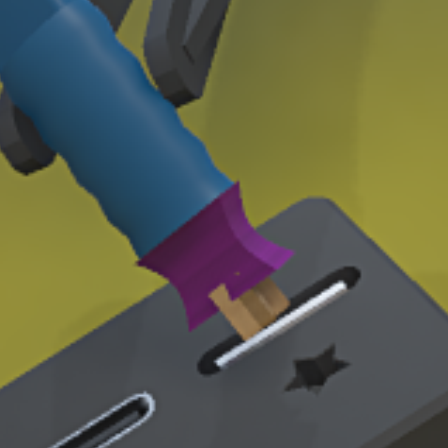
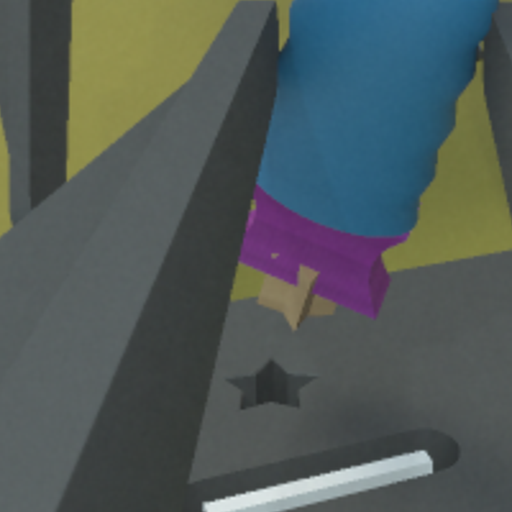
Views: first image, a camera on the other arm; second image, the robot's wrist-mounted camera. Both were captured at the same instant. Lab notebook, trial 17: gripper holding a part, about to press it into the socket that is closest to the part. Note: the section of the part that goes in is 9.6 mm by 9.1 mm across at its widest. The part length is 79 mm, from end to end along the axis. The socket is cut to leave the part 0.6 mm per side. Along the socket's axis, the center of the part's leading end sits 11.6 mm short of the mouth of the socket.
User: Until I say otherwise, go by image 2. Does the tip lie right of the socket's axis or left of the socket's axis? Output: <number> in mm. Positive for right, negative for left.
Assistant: +3.1
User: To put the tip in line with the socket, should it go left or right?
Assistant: Left
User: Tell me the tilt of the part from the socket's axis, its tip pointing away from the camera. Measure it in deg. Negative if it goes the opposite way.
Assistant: +21.9
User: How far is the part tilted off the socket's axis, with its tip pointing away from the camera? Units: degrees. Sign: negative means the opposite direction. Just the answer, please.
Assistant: +21.9
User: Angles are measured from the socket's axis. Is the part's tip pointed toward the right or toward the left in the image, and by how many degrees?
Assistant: Toward the left, 13.0°
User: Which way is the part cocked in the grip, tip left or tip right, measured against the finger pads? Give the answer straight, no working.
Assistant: Left
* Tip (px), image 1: [265, 324]
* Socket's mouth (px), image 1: [314, 370]
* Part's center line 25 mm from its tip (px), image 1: [163, 194]
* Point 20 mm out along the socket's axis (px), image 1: [258, 275]
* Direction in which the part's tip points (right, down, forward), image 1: [0.61, 0.77, 0.19]
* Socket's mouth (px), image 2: [271, 384]
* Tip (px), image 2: [295, 300]
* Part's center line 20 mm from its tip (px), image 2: [333, 185]
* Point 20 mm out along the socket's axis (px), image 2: [269, 237]
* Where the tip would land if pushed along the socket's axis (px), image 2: [295, 384]
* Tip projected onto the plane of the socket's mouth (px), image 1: [297, 377]
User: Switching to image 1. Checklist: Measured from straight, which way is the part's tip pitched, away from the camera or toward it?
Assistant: The tip is pitched 24.3° toward the camera.
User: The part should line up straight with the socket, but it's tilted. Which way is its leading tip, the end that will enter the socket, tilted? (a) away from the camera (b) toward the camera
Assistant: b
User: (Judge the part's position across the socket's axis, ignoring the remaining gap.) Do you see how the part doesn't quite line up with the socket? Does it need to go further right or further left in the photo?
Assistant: It needs to go further right.
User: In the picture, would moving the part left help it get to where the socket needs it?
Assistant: No
